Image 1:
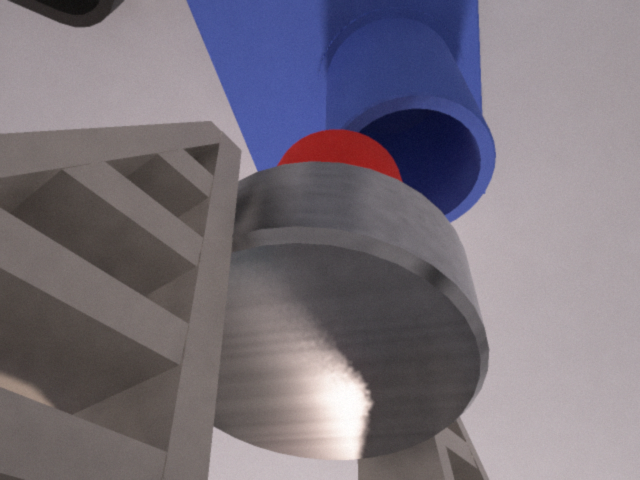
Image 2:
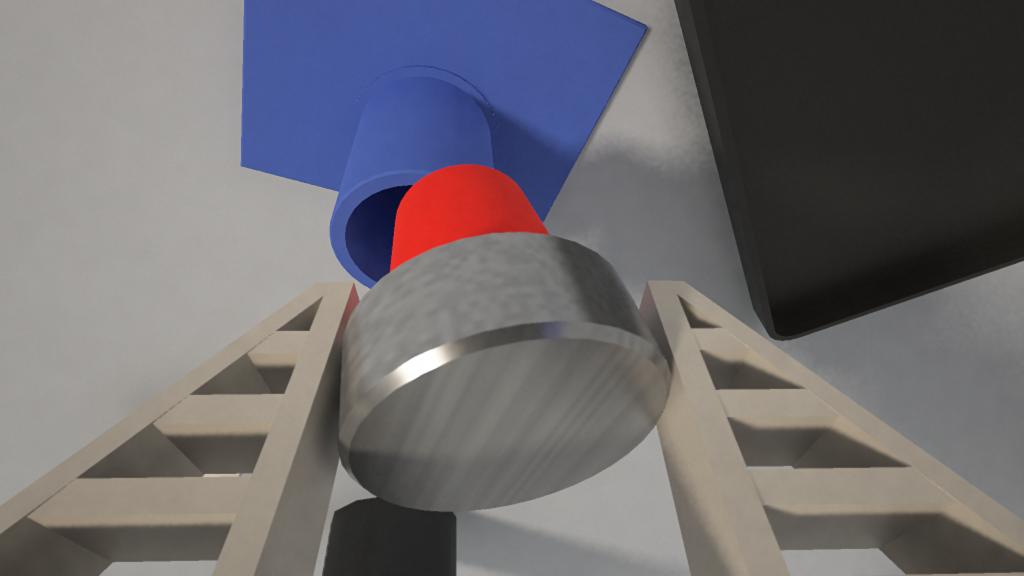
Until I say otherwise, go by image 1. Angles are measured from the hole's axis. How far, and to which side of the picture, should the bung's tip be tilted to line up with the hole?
3° to the left
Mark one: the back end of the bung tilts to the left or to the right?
left
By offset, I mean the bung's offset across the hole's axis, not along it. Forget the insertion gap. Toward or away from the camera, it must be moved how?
Away from the camera
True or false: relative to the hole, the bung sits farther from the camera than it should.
False
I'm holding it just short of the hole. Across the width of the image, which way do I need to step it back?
To the right.
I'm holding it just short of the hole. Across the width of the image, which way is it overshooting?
To the left.
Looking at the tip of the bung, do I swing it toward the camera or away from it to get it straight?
Toward
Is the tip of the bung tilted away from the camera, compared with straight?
Yes
